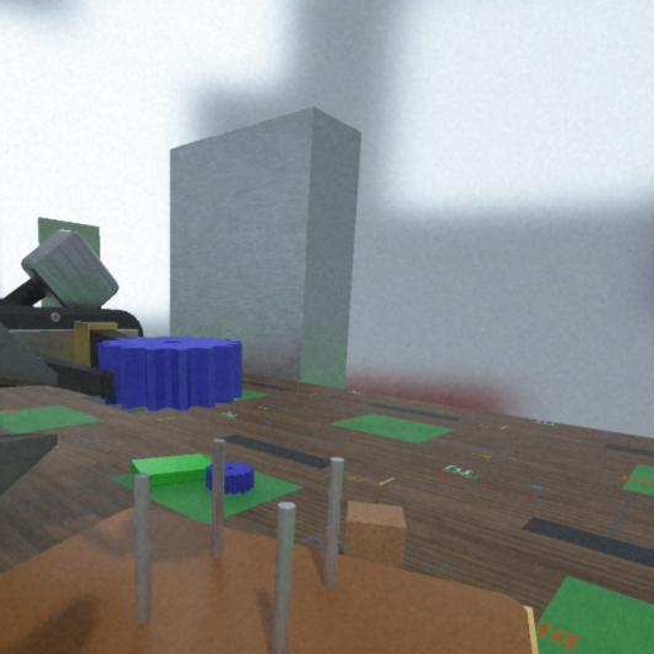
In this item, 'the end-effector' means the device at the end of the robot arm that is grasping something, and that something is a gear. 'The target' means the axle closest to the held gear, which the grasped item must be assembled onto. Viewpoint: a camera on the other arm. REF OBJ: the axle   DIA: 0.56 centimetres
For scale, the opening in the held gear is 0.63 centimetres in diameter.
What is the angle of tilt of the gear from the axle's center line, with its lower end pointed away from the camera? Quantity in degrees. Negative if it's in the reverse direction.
1
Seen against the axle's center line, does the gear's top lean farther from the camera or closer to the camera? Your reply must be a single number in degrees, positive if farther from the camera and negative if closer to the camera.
-1
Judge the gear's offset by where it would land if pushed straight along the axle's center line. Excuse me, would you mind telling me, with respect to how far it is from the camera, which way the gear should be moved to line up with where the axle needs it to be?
Farther from the camera
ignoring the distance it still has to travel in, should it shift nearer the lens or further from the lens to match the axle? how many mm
further from the lens, 5.9 mm
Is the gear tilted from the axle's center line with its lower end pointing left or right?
right
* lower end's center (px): (173, 395)
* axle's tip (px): (141, 475)
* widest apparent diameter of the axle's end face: 16 px
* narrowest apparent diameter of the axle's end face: 5 px
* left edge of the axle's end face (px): (133, 475)
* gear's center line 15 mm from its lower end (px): (172, 352)
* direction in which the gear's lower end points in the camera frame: [-0.01, 0.98, 0.21]
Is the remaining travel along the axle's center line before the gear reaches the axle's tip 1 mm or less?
no
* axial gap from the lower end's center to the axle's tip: 3.08 cm
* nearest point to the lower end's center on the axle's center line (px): (140, 392)
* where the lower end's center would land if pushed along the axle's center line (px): (172, 479)
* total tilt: 2°
